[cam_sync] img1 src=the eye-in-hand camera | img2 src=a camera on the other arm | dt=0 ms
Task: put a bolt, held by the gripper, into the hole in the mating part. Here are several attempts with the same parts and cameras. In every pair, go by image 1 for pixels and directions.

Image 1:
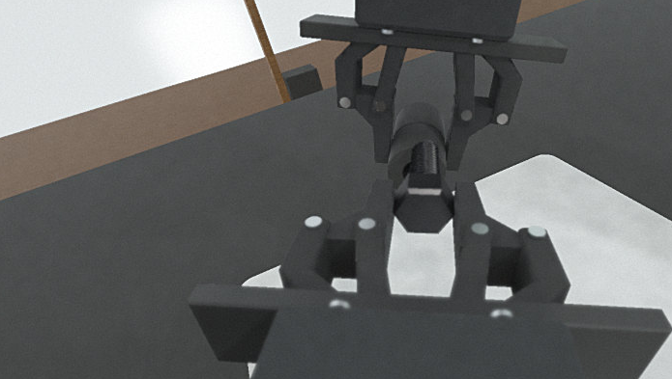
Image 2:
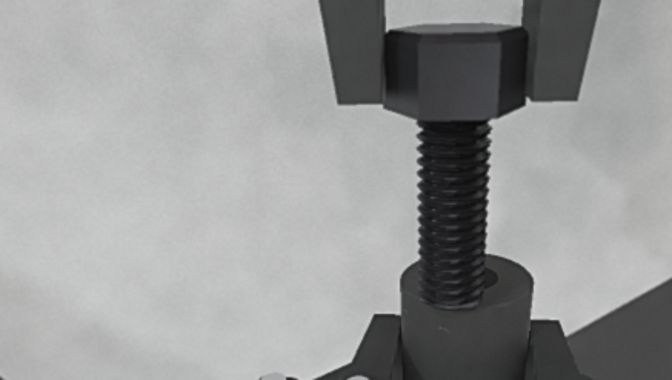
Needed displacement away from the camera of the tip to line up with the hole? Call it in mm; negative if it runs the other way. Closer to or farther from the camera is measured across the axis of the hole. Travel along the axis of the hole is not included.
+11.5
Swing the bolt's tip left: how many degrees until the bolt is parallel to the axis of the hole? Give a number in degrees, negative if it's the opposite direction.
0

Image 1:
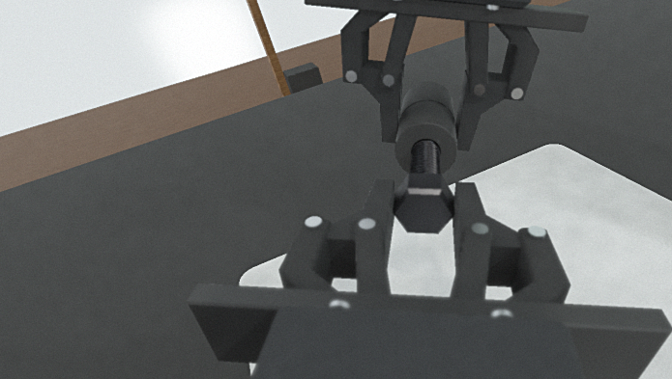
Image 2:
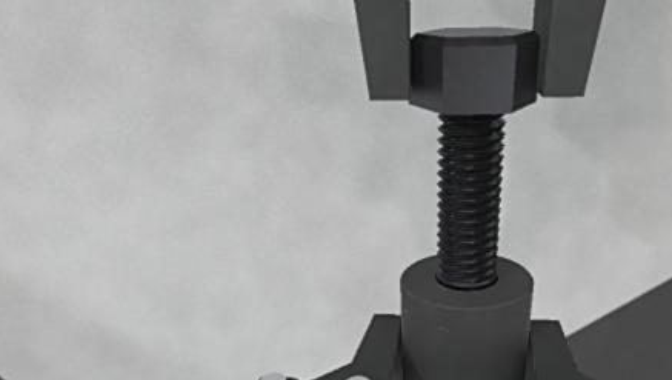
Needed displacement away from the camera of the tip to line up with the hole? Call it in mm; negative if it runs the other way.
0.0
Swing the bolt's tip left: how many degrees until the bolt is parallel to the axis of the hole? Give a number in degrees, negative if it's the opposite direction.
0

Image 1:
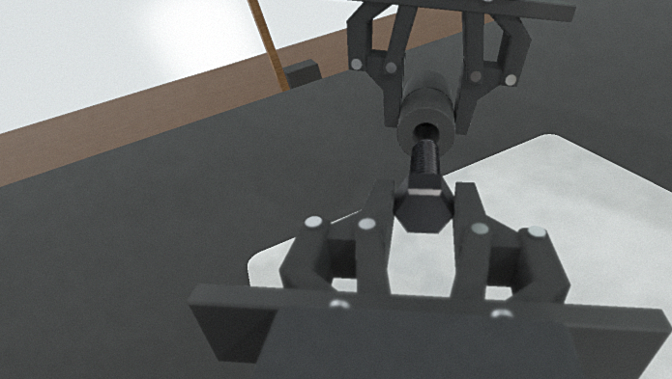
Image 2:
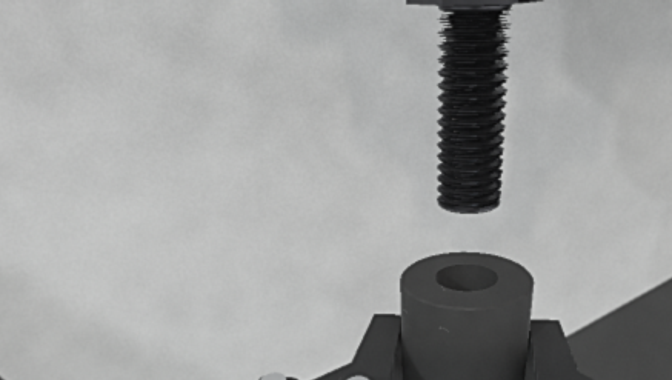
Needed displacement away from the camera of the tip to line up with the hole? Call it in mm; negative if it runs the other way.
0.0
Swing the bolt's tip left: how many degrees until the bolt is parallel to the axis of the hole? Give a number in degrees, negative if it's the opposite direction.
0
